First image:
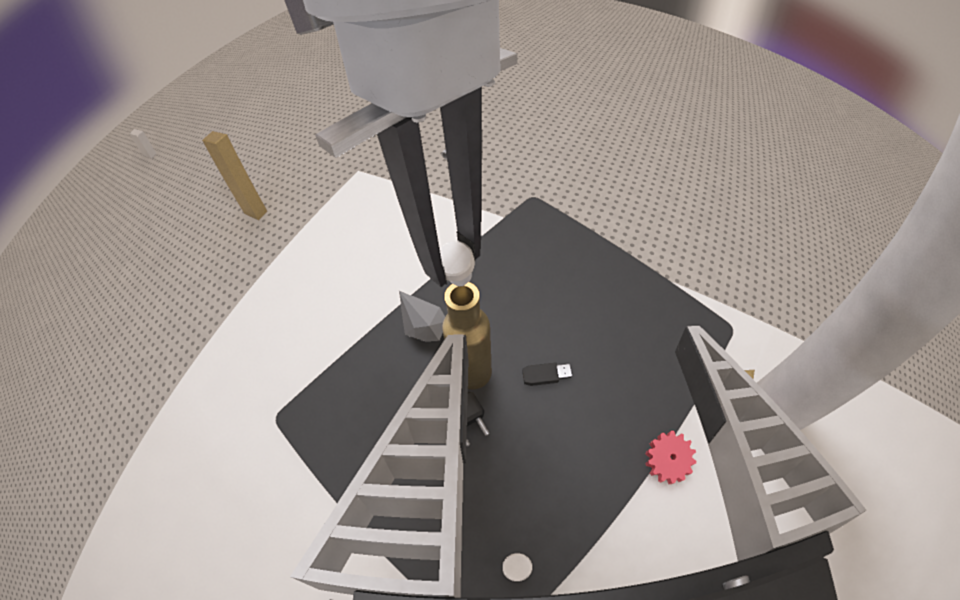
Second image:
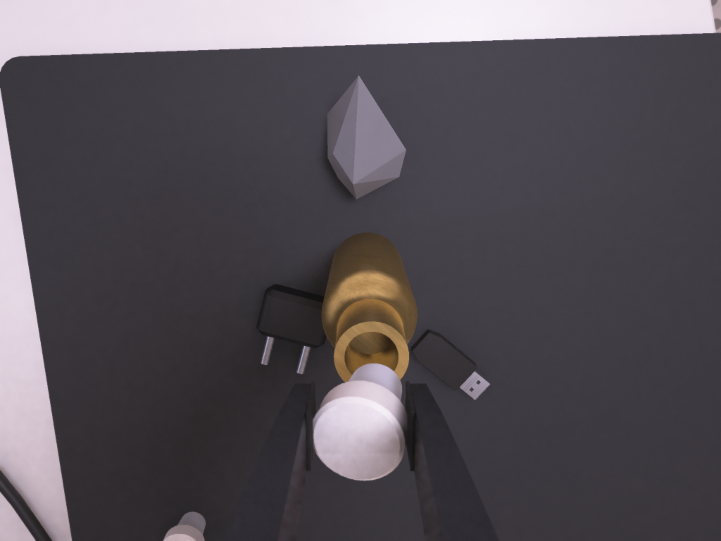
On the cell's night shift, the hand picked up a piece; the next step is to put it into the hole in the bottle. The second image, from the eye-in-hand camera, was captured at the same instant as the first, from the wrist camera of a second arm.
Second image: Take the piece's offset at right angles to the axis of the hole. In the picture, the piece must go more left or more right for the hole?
More left

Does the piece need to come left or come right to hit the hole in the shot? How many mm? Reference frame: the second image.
Left, 0.8 mm

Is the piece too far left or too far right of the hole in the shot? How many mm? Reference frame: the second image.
Right, 0.8 mm

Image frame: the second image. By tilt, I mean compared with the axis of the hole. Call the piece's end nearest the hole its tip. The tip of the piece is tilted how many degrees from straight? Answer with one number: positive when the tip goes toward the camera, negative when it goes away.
+5°

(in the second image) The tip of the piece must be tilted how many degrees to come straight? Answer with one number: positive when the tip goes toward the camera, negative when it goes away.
-5°

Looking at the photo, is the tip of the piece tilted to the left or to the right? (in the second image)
To the right.

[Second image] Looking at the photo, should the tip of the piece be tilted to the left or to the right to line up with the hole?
To the left.

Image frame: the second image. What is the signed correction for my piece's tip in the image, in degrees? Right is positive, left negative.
-12°
